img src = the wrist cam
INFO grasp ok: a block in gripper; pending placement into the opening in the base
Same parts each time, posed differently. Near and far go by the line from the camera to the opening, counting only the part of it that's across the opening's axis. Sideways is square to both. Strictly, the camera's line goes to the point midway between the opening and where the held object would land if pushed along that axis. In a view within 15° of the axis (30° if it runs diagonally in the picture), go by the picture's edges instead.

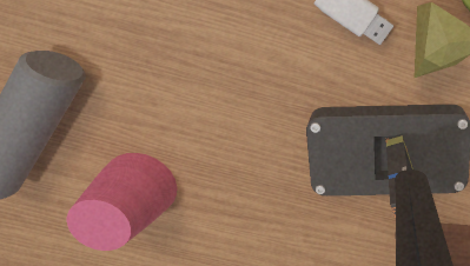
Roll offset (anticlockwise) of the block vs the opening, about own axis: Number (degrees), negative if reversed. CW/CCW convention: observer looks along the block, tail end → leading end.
+16.6
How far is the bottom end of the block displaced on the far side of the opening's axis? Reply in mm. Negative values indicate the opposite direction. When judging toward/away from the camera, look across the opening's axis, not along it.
-0.9
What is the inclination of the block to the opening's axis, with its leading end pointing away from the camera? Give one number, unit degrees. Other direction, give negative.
+1.0
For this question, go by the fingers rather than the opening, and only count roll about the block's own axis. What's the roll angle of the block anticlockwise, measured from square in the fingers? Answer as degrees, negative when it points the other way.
+16.6

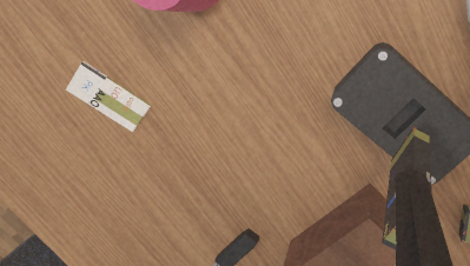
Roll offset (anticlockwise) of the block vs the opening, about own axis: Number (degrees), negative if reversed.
+15.0
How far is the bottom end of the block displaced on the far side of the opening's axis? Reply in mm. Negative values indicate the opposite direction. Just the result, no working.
+5.2
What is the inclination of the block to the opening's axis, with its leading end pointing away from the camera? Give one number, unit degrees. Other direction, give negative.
-4.4
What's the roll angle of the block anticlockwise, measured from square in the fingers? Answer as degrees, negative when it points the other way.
-29.4

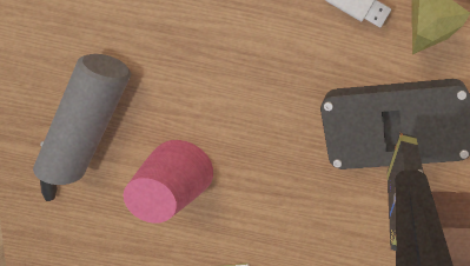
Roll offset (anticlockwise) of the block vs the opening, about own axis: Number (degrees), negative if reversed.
-21.5
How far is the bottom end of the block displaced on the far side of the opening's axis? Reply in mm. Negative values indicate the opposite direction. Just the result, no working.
+2.5
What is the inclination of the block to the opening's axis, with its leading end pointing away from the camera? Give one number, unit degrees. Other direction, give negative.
-0.1
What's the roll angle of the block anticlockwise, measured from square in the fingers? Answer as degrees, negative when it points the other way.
-16.6

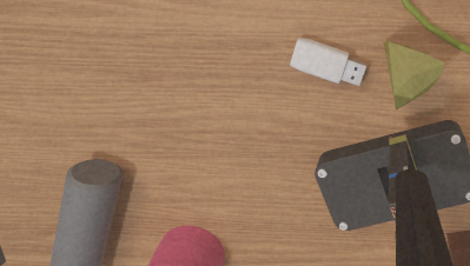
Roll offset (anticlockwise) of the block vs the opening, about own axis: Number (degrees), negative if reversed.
+0.9
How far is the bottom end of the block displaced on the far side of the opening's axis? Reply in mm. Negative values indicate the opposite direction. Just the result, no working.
-23.9
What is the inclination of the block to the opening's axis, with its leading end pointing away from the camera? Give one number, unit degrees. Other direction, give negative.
+0.5
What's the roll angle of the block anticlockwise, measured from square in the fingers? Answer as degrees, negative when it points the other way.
+16.4

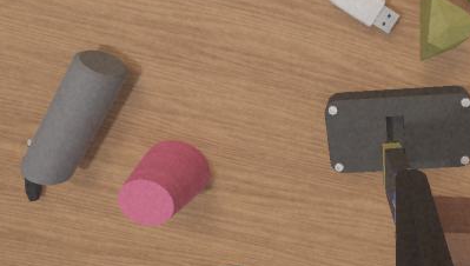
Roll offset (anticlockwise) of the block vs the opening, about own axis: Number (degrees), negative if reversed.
-2.5
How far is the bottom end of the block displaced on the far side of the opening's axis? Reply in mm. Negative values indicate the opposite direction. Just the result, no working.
+3.1
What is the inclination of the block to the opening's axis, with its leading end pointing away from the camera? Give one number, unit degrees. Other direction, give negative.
+5.0
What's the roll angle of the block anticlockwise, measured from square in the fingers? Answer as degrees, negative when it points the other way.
-0.4

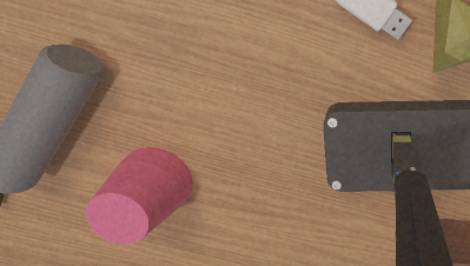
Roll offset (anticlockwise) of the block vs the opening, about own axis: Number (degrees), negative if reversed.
0.0
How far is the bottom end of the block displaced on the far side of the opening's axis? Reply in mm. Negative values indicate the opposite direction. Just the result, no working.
0.0
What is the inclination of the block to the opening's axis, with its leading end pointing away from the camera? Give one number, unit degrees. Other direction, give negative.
0.0
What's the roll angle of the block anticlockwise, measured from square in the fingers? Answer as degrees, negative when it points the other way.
0.0

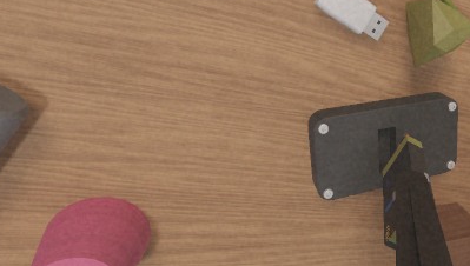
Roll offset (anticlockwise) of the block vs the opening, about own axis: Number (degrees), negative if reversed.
-31.0
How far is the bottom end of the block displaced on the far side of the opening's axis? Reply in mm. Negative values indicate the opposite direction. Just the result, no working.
+0.6
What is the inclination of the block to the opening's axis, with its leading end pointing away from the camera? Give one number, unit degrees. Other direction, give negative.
+11.6
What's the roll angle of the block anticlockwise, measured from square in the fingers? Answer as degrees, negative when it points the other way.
-31.0

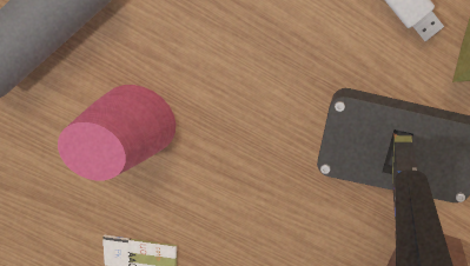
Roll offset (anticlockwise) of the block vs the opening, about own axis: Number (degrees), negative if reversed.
+11.8
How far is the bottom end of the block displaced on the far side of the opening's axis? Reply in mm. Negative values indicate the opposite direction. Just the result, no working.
+0.8
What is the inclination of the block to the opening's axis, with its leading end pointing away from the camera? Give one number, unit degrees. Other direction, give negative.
0.0
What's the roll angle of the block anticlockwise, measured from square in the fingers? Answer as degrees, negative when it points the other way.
-3.1
